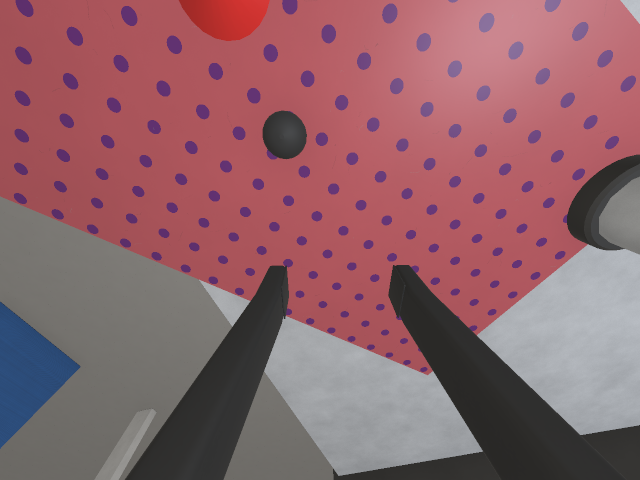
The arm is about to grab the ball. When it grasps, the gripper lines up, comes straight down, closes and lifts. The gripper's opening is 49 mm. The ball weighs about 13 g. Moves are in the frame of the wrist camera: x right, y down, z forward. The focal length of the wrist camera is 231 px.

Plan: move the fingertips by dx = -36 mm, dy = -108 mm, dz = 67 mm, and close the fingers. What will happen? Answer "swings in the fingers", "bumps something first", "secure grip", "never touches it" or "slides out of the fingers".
secure grip
